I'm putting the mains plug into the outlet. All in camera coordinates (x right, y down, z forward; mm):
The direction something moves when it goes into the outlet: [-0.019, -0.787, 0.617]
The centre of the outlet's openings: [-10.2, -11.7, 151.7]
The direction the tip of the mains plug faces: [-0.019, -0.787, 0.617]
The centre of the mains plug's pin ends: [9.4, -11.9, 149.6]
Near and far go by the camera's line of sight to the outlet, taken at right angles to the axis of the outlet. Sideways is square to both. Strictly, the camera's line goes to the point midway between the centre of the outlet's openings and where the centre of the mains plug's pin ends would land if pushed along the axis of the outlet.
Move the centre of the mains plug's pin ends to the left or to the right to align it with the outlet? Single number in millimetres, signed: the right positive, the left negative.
-19.7
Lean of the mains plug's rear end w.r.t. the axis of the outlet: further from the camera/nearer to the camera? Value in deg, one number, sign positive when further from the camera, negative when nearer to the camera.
0
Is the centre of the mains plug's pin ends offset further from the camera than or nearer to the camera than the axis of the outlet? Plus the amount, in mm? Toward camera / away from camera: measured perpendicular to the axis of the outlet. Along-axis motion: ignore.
1.6 mm nearer
